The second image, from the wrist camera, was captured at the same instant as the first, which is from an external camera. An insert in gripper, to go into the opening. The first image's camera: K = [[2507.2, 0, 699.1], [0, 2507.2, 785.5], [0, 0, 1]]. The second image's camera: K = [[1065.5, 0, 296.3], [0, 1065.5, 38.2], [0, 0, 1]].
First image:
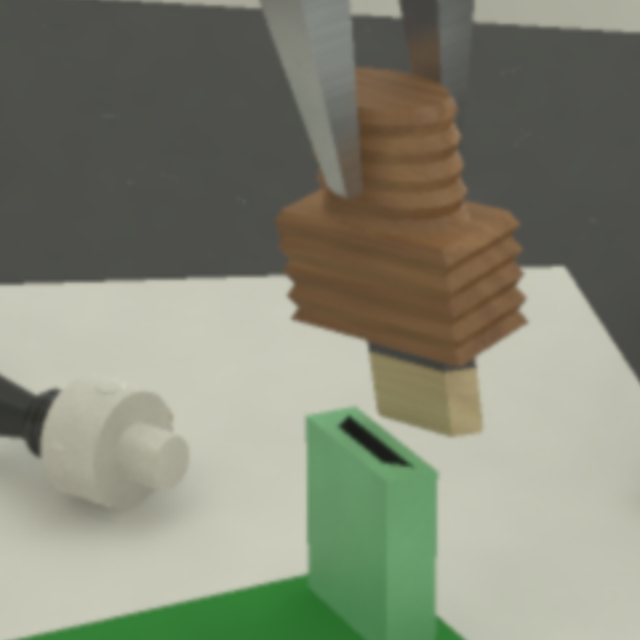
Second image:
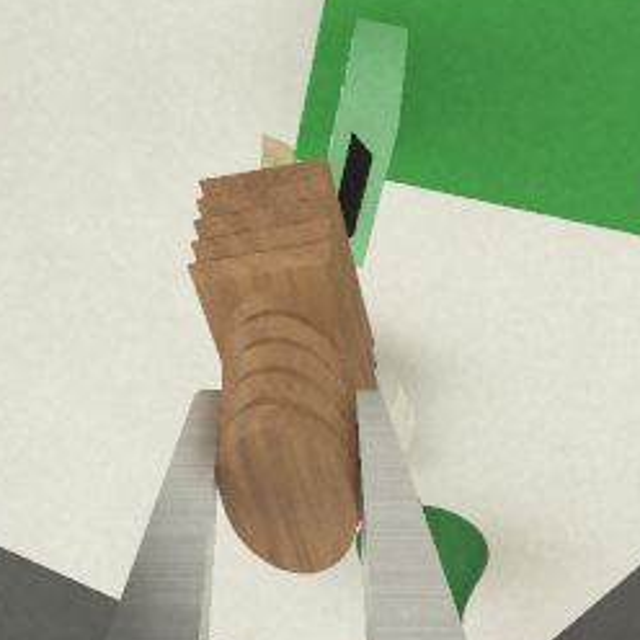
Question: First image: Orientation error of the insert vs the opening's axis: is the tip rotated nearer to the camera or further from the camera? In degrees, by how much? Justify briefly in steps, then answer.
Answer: If it were straight, the insert would be seen about 66° from end-on
It's seen about 63° from end-on
Its tail end leans 66 - 63 = 3° nearer to the camera, so its tip points further from the camera
Answer: 3 deg further

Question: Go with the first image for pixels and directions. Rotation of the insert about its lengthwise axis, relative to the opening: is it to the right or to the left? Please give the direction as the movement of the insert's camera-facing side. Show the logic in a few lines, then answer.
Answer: Across its tip, its midline runs from [374, 407] to [471, 436]
Matched to the opening, that would run from [392, 399] to [453, 445]
So it's rolled about 22° to the right
Answer: Right

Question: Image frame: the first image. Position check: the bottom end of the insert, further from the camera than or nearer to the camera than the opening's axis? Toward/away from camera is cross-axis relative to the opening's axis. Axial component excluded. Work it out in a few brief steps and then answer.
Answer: The first image: tip at [422, 422], opening at [370, 442]
The second image: tip at [291, 187], opening at [351, 194]
Let g be the gap along the axis, d the offset away from the first image's camera, and s the offset to the right in the first image
s ≈ 9.3 mm
In the first image it looks 3.9 mm out along the axis: 0.91 g + 0.41 d = 3.9
In the second image it looks -10.3 mm across the axis (right is positive): -0.53 d - 0.85 s = -10.3
Solving: g = 2.2 mm, d = 4.5 mm
Answer: Further

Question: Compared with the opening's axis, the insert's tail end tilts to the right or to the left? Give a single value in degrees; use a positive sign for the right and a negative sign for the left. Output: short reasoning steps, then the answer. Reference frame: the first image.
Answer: Tip at [422, 422]
50 mm back along its center line: [388, 160]
If it were straight, that would be at [425, 153]
The difference has a component of 37.7 px to the left
At about 5.88 px/mm, that's 37.7 / 5.88 = 6.4 mm
Its tail end leans asin(6.4 / 50) = 7° that way, so its tip points to the right
Answer: -7
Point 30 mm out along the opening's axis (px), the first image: [370, 284]
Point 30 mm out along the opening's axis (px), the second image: [332, 312]
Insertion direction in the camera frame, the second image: [0.14, -0.47, 0.87]
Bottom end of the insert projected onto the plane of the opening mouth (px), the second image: [293, 179]
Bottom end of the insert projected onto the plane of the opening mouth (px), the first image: [422, 433]
